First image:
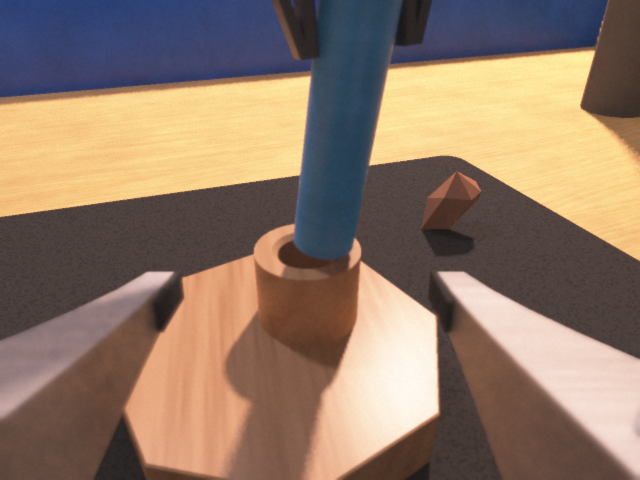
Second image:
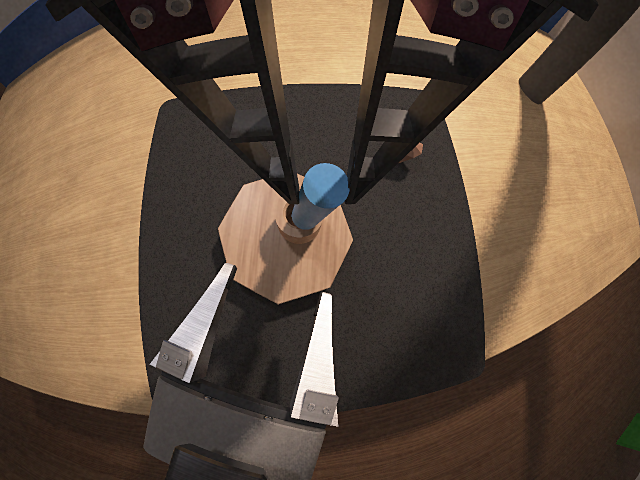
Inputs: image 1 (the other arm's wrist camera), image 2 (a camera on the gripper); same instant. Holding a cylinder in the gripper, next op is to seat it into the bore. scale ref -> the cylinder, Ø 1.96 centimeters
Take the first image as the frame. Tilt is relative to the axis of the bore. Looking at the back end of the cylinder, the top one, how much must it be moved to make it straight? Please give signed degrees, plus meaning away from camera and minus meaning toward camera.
+4.8°
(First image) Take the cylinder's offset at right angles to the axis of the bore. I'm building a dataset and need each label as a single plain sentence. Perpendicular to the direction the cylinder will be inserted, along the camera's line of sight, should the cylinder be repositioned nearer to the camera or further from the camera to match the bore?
It should be repositioned further from the camera.
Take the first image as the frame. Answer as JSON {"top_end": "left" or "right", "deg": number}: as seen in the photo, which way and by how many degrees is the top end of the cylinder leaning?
{"top_end": "right", "deg": 6.5}
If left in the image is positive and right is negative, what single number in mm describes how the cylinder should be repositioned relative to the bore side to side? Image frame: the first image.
+5.2 mm
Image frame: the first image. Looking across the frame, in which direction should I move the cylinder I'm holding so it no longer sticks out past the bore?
To the left.
